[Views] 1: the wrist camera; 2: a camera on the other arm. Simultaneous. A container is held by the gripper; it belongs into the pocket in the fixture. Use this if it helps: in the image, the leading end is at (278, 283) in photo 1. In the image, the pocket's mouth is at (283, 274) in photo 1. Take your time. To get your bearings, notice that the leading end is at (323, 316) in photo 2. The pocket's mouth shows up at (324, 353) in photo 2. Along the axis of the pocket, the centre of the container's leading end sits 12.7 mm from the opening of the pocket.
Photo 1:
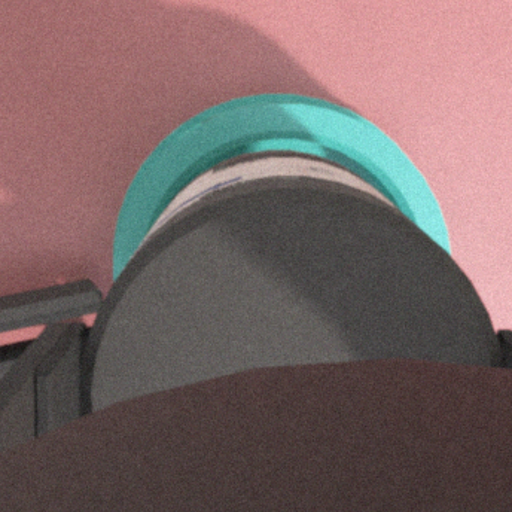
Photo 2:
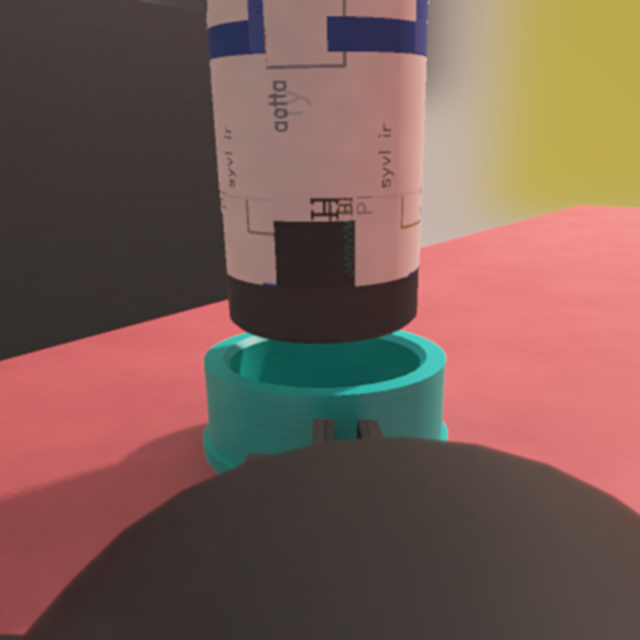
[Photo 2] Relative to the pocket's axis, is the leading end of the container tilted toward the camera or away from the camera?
away

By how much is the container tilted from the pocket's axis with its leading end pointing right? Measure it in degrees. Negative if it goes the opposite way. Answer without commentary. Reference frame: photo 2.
1

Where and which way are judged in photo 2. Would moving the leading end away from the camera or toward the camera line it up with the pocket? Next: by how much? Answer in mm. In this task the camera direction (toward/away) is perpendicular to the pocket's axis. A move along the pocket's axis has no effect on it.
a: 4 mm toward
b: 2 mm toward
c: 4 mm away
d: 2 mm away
d

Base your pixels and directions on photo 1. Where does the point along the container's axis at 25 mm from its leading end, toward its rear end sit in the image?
(280, 302)

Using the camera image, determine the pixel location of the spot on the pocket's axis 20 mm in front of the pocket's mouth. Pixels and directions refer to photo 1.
(288, 288)

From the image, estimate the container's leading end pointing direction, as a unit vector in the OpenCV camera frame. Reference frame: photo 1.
[-0.01, -0.16, 0.99]

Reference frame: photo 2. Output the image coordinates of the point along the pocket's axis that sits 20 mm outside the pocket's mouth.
(324, 293)

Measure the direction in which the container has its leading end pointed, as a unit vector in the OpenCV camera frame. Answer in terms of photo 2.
[0.01, 0.92, 0.39]

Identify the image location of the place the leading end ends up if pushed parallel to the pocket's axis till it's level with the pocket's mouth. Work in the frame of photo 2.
(324, 354)

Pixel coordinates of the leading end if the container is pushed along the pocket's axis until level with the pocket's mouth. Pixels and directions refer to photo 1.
(275, 275)

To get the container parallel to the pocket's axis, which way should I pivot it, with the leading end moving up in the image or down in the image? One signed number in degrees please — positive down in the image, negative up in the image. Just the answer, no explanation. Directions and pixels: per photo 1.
0
